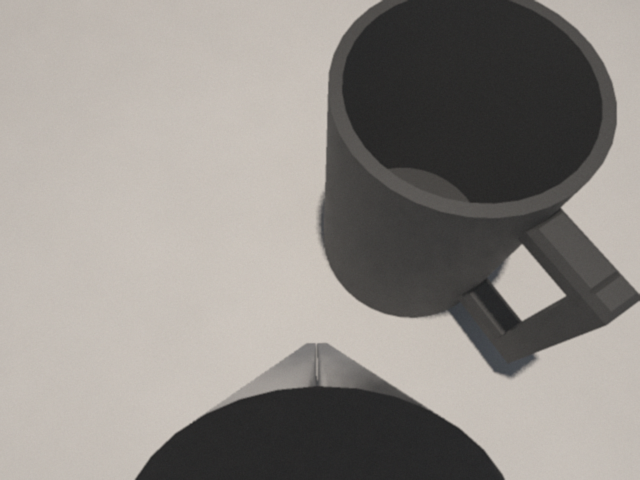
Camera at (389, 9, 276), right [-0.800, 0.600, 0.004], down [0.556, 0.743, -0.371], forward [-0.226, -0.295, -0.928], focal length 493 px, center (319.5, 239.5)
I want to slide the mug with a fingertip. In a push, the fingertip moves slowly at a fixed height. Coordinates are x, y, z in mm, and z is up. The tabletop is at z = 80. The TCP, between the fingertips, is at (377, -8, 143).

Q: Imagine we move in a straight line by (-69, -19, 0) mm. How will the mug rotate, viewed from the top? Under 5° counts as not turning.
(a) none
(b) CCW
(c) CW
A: a

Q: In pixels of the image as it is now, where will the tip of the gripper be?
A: (458, 167)

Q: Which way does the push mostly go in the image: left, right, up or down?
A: up

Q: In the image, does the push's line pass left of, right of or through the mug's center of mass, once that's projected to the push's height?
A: Through it

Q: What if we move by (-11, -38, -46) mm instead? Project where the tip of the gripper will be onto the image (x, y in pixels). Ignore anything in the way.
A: (280, 274)

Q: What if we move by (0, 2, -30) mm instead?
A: (320, 372)

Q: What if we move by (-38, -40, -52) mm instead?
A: (333, 236)

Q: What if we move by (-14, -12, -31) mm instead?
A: (329, 311)
